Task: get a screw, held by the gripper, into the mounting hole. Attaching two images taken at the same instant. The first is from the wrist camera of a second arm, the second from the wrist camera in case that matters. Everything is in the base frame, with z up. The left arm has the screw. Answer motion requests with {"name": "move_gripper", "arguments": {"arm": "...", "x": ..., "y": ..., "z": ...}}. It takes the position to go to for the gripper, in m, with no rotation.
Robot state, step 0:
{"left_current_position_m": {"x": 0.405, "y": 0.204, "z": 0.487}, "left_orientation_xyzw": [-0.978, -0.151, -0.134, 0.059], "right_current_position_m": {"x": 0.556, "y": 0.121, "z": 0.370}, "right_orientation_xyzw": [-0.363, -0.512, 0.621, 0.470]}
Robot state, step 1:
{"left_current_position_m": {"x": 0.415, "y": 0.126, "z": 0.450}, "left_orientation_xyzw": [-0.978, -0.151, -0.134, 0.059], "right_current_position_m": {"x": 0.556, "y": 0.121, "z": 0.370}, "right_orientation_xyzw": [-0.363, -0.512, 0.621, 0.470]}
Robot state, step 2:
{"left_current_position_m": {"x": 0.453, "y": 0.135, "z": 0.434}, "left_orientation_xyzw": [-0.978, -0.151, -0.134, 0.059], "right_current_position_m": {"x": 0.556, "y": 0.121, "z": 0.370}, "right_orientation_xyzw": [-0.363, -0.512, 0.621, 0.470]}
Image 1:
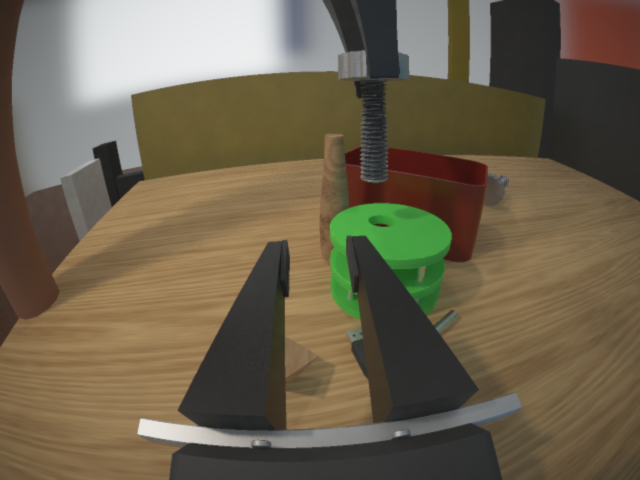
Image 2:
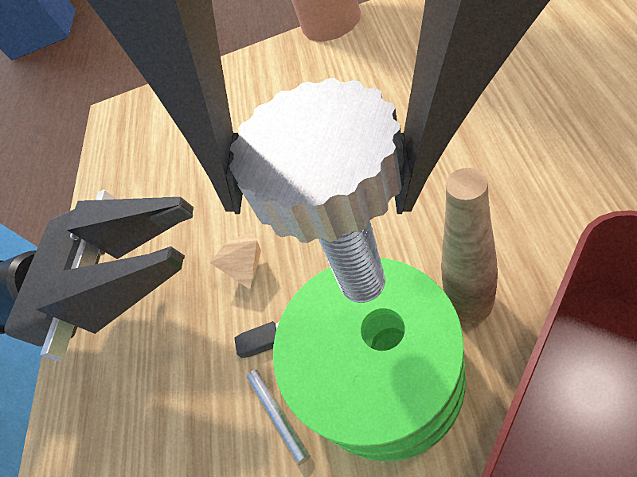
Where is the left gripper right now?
{"x": 0.453, "y": 0.135, "z": 0.434}

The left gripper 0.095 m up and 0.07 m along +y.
{"name": "move_gripper", "arguments": {"arm": "left", "x": 0.453, "y": 0.205, "z": 0.529}}
